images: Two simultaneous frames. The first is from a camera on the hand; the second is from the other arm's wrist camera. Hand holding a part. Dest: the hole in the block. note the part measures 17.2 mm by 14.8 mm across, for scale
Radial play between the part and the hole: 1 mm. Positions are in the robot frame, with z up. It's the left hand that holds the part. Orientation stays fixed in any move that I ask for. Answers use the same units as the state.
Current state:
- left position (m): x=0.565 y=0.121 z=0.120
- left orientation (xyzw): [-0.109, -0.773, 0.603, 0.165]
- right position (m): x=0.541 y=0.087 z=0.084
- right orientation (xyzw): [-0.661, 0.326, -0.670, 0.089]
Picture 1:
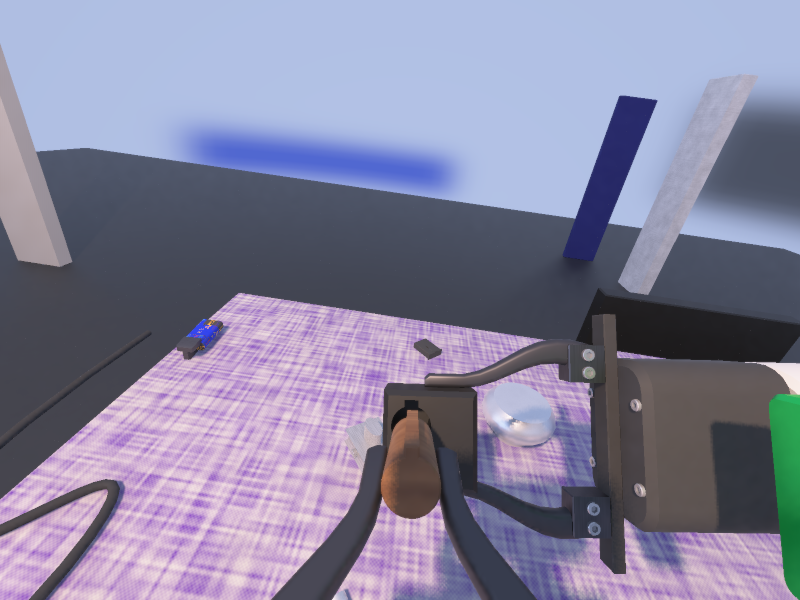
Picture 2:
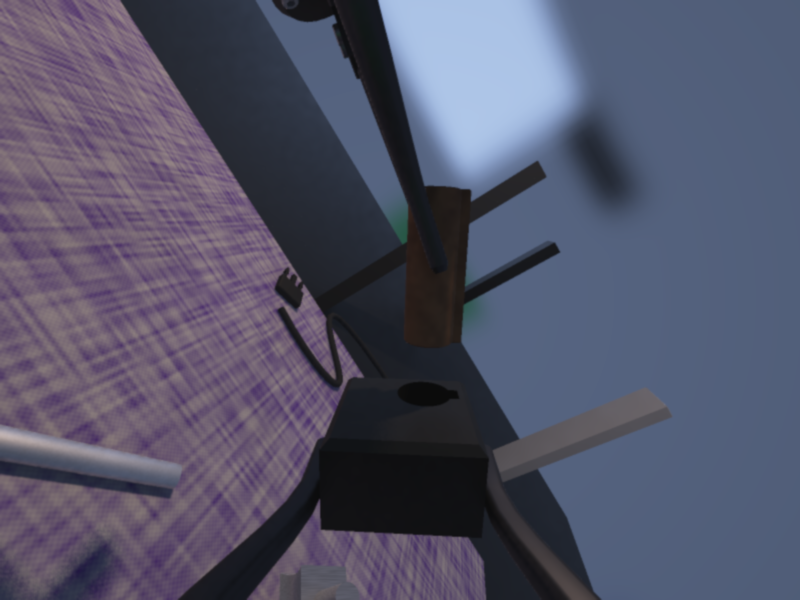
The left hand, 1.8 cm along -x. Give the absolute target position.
x=0.547 y=0.121 z=0.120
